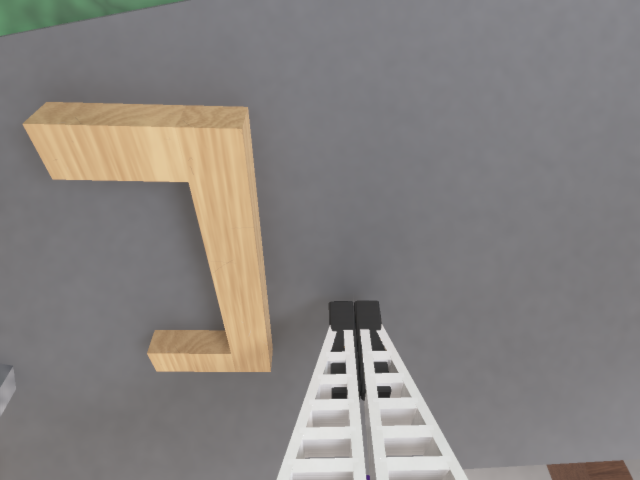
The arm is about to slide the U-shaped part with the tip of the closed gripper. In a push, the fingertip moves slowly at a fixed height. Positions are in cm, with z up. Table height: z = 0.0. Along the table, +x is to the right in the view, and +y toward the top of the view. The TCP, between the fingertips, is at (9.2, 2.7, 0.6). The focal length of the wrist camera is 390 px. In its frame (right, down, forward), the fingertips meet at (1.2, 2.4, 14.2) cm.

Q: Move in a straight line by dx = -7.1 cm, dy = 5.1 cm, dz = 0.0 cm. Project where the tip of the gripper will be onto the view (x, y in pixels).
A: (105, 195)

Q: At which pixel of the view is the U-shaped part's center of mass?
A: (213, 275)

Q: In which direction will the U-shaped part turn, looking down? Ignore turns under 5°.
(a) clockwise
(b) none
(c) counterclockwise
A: c

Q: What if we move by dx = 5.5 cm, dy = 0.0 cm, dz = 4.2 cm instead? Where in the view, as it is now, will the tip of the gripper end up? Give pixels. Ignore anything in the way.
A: (554, 421)

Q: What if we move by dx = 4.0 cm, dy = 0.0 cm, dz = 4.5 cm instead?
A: (506, 433)

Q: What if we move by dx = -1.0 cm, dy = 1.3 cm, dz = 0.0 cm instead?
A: (326, 284)

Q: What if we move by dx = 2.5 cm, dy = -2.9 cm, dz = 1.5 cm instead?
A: (415, 381)
